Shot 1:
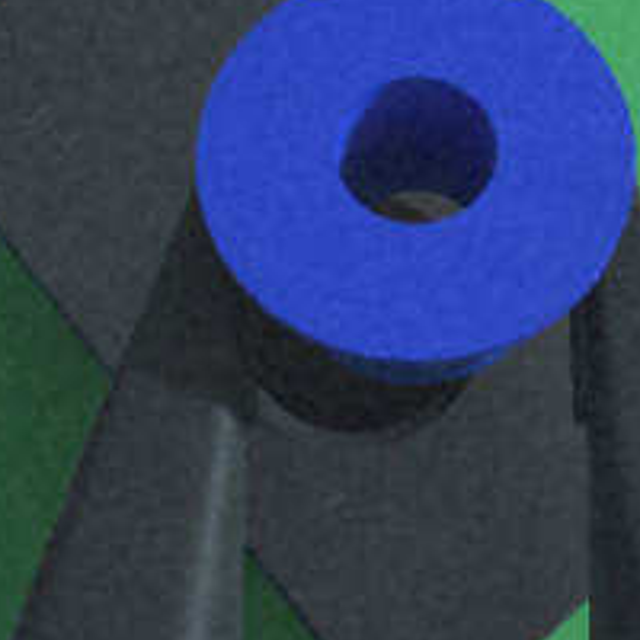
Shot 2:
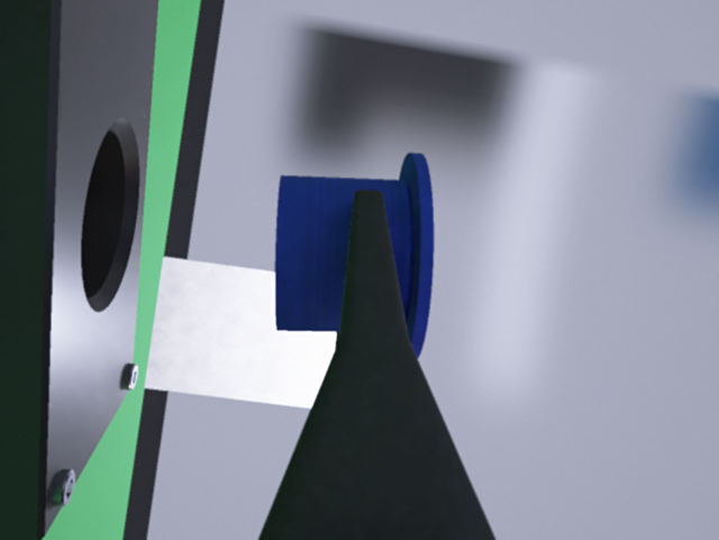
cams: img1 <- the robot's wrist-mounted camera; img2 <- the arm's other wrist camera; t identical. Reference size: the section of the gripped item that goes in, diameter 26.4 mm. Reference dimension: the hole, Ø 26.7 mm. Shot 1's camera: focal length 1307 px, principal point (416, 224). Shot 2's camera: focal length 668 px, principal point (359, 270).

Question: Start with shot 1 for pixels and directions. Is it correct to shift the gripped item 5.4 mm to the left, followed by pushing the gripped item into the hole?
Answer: No. Tilt the gripped item's rear end 4° to the right and 5° toward the bottom of the picture, pivoting on its leading end. Then make that move, and guide it straight in.
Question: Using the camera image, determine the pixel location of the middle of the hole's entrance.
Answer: (353, 316)
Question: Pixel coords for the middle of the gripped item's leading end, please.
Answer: (416, 253)
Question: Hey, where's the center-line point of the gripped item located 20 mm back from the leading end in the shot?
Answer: (416, 165)
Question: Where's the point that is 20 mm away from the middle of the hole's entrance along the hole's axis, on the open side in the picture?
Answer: (358, 270)
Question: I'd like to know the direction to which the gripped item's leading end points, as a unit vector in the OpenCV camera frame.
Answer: [0.00, 0.39, 0.92]
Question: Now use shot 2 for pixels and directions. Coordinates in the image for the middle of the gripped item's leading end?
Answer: (279, 253)
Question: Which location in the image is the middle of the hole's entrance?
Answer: (114, 216)
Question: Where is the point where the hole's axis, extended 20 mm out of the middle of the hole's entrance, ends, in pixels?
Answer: (240, 234)
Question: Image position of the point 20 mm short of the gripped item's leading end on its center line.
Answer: (396, 257)
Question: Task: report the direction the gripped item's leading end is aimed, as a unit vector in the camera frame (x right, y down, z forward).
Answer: [-1.00, -0.03, -0.07]
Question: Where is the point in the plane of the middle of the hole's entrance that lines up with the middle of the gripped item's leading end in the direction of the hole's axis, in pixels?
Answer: (120, 230)
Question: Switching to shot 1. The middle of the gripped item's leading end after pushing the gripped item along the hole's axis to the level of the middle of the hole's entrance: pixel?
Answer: (399, 316)
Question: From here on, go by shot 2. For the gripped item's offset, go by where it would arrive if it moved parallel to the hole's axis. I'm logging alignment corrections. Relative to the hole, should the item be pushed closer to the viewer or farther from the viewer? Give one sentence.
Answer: It should be pushed closer to the viewer.
